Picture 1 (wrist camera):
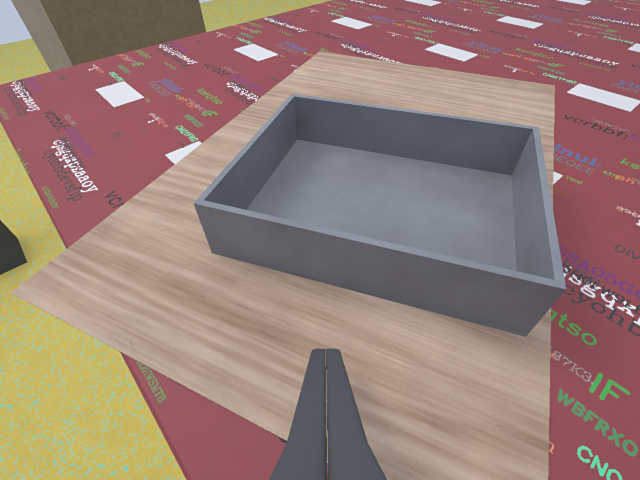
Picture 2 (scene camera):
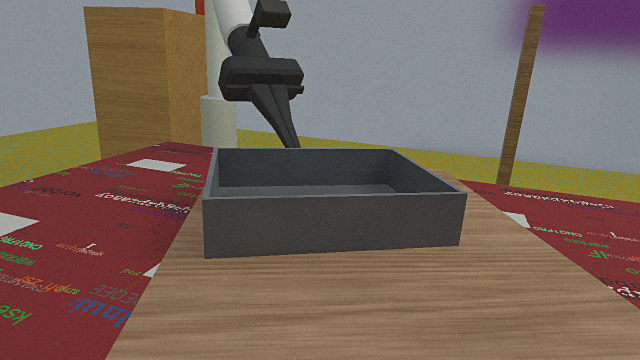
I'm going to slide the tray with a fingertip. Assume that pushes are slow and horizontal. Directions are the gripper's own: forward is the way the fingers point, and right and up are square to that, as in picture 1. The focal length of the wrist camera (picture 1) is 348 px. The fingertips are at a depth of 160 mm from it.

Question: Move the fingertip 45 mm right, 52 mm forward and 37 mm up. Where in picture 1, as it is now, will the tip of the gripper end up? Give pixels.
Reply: (400, 248)

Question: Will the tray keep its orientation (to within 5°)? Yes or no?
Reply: No
